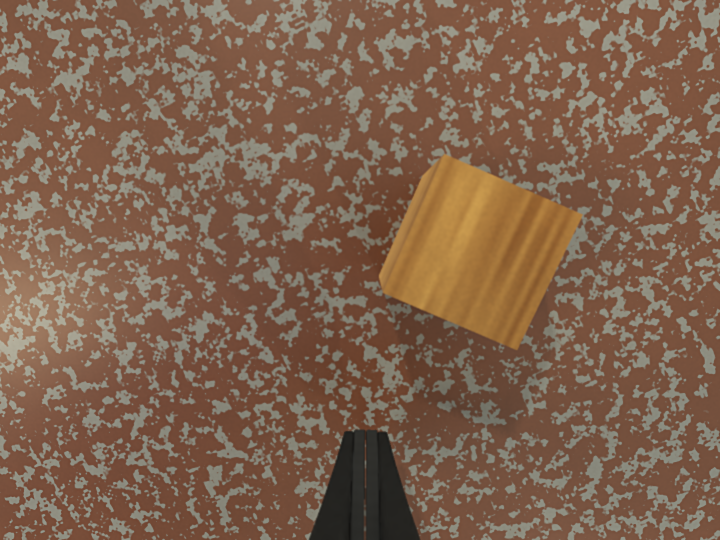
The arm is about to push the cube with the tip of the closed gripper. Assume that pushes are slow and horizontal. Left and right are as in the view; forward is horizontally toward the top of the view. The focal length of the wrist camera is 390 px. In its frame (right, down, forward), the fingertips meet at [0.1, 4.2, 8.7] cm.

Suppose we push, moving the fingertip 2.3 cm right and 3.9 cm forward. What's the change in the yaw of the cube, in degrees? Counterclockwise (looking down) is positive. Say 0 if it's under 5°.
27
